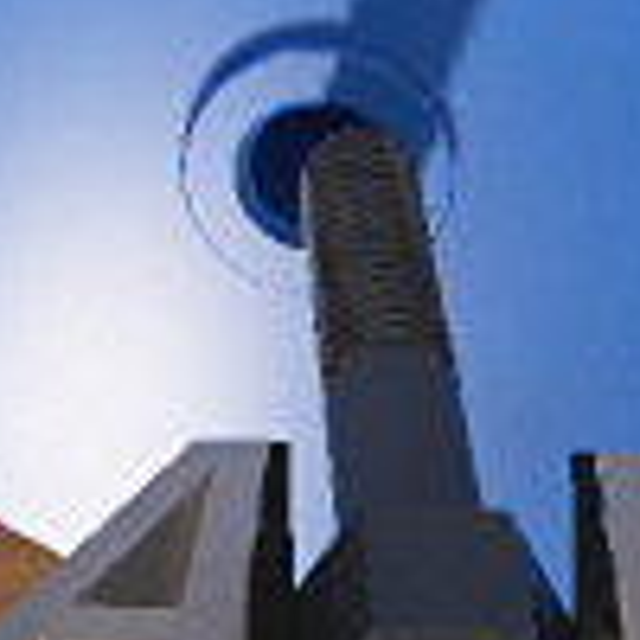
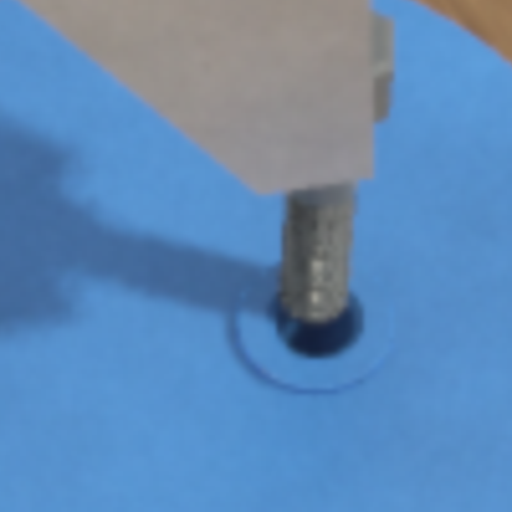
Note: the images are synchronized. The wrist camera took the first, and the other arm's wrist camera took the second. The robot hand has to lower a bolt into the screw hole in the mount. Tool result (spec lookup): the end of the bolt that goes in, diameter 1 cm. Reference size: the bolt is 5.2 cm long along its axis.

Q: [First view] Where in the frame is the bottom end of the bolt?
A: [358, 178]
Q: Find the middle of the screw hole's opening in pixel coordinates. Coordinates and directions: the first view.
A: [317, 175]
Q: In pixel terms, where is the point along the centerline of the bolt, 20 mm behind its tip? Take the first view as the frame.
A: [384, 351]
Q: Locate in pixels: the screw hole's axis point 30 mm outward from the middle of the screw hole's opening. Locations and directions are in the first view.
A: [309, 437]
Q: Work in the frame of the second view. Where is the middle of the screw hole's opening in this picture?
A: [315, 318]
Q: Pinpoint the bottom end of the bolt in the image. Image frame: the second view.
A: [313, 296]
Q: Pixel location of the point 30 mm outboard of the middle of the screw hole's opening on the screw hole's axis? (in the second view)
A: [318, 196]
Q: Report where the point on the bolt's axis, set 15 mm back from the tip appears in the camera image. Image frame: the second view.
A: [318, 229]
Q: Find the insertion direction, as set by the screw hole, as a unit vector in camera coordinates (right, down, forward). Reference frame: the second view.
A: [0.03, 0.50, 0.87]
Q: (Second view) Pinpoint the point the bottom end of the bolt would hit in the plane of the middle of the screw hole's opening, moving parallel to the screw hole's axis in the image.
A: [313, 298]
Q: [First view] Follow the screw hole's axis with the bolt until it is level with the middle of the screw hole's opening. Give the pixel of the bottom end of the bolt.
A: [358, 174]
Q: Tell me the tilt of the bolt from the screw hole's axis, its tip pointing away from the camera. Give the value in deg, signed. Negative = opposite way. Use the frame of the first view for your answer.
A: -2
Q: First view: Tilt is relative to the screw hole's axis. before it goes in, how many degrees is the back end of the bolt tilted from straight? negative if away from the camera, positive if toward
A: -2°
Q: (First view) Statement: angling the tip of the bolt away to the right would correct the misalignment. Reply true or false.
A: true
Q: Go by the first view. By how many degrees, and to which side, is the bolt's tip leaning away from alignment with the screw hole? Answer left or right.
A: 5 degrees, left
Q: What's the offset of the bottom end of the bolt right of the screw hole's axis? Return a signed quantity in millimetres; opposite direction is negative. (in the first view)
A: 3.4
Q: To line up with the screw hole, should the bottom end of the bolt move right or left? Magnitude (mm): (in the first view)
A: 3.4 mm left
